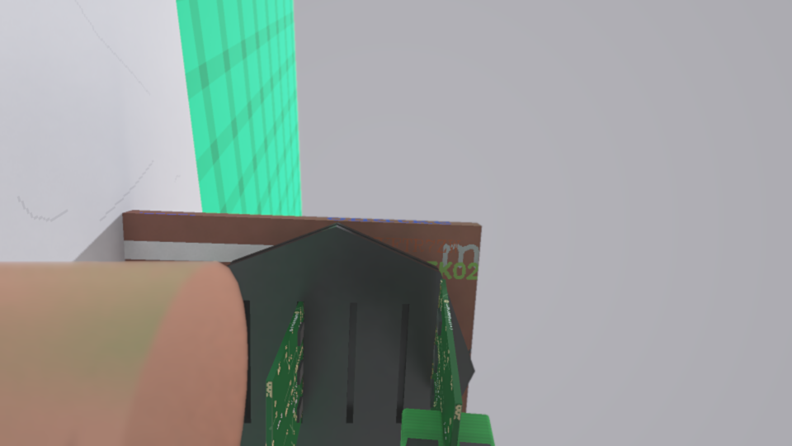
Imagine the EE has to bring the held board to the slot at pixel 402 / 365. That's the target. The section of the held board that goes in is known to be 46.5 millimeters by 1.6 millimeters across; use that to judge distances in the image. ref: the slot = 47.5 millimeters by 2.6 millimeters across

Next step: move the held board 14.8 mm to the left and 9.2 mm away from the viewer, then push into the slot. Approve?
No. Tilt the held board's tail end 9 deg to the right and 8 deg toward the viewer, pivoting on its leading end. Then make that move, and push it straight in.
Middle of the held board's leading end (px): [437, 337]
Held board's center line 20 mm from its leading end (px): [440, 374]
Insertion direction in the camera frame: [-0.07, -0.18, 0.98]
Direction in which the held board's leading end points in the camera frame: [0.04, -0.34, 0.94]
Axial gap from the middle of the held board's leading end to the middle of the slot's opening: 4.3 mm
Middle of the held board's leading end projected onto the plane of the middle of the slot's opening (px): [435, 331]
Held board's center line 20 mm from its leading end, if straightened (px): [447, 364]
